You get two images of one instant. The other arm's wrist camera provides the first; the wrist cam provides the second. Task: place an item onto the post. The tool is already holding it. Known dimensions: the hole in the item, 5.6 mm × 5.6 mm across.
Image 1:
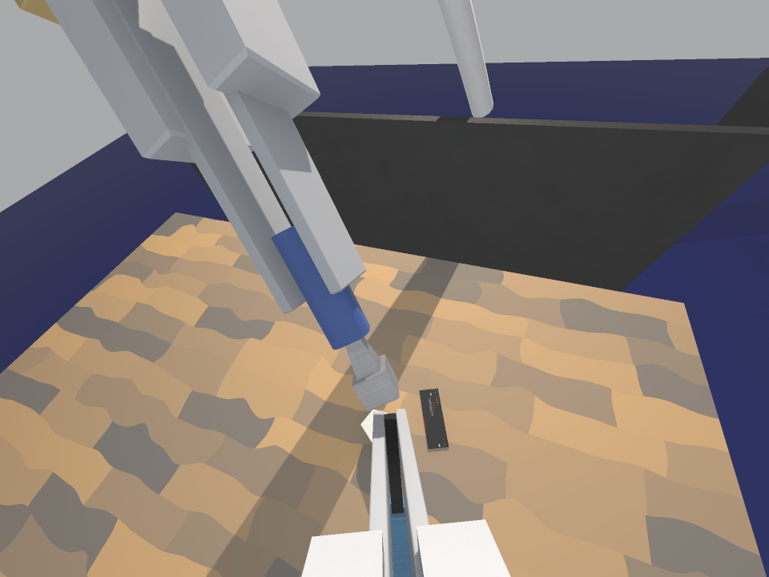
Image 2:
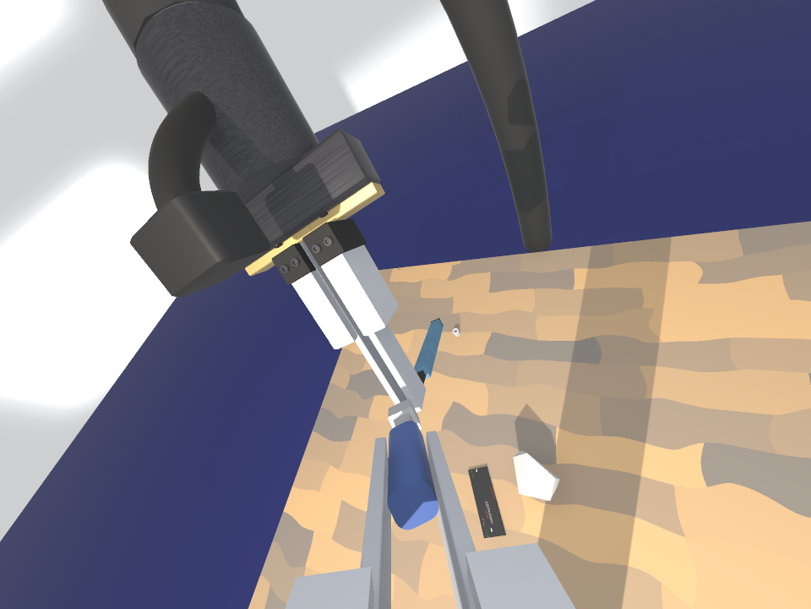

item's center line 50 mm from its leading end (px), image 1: (323, 284)
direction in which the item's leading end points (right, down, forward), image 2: [-0.05, -0.03, 1.00]
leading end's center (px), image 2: (403, 413)
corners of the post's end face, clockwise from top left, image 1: (383, 414), (395, 412), (396, 419), (384, 420)
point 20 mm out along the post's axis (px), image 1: (386, 371)
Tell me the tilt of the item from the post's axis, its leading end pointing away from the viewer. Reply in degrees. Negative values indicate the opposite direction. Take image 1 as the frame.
7
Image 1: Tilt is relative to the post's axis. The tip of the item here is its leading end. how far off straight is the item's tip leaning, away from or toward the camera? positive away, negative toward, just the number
+7°
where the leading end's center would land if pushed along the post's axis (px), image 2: (408, 399)
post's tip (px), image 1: (390, 416)
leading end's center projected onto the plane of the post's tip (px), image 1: (385, 426)
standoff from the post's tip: 13.5 mm
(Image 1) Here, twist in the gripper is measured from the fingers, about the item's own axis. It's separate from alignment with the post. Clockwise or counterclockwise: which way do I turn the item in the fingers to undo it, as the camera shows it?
clockwise
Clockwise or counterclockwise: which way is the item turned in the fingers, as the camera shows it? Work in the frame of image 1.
counterclockwise
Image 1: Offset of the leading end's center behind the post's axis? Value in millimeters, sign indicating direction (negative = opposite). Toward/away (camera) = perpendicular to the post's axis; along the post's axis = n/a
-6.7
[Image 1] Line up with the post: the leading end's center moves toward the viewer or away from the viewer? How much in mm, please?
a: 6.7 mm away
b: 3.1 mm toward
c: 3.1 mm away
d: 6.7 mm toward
a
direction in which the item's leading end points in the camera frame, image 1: [0.43, 0.88, 0.20]
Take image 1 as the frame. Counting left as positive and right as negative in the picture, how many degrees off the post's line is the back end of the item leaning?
21°
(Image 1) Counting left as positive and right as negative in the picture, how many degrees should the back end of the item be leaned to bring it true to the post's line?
-21°
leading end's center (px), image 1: (382, 394)
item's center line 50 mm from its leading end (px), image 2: (409, 465)
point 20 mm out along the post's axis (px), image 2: (403, 431)
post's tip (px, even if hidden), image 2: (410, 409)
